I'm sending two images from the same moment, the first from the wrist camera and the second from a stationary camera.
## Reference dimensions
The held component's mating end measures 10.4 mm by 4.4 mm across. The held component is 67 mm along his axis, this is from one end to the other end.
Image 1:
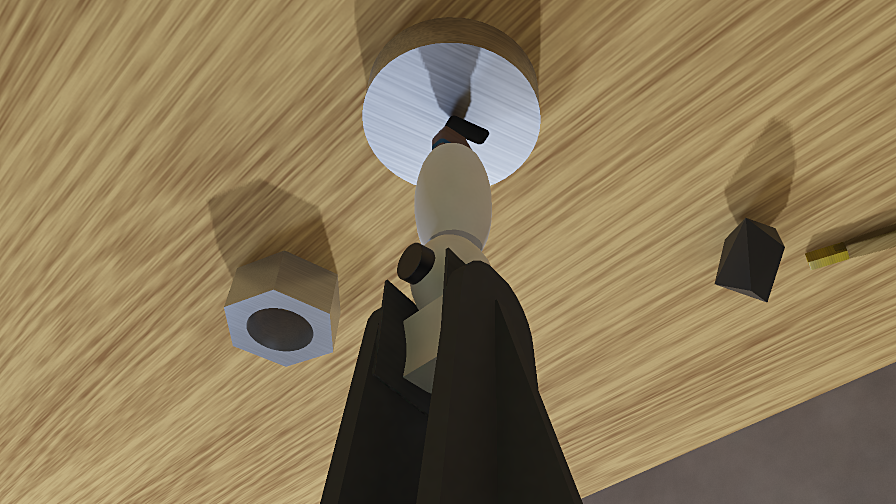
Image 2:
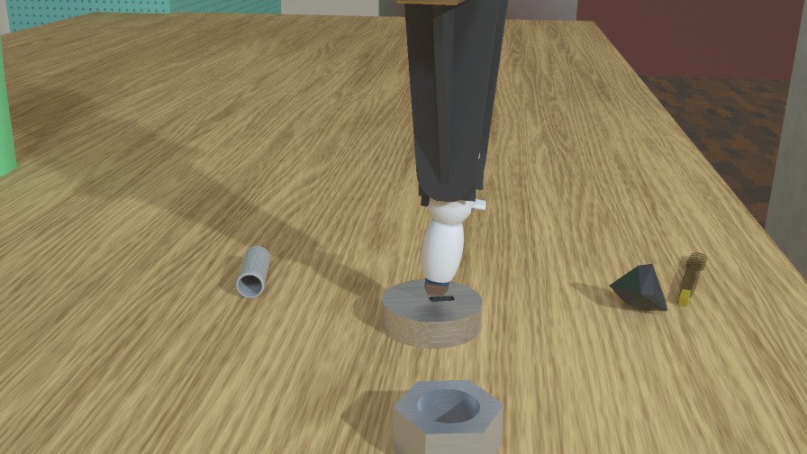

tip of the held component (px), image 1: (452, 135)
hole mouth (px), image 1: (466, 130)
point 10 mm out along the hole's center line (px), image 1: (465, 154)
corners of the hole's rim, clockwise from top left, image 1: (451, 113), (491, 131), (481, 146), (442, 128)
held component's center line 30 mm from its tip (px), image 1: (453, 229)
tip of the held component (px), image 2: (435, 294)
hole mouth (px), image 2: (441, 298)
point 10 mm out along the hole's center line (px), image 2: (442, 277)
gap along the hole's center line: 3 mm
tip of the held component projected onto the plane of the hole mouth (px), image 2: (434, 300)
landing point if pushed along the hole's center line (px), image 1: (452, 128)
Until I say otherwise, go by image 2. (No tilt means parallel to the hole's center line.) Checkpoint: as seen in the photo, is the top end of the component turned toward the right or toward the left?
right
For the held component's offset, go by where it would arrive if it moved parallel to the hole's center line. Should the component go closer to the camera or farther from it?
Farther
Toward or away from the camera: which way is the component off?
Toward the camera
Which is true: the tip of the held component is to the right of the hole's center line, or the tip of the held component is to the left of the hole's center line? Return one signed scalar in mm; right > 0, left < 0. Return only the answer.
-3
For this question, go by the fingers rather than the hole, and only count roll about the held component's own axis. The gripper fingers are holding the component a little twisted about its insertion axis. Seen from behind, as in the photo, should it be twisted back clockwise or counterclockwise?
Clockwise
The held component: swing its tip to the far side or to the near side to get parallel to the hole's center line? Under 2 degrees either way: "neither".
near side
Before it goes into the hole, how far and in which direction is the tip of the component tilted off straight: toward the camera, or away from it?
4.1° away from the camera
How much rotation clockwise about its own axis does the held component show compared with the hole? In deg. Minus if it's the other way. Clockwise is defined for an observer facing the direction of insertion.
14.5
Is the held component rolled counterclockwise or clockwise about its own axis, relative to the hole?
clockwise
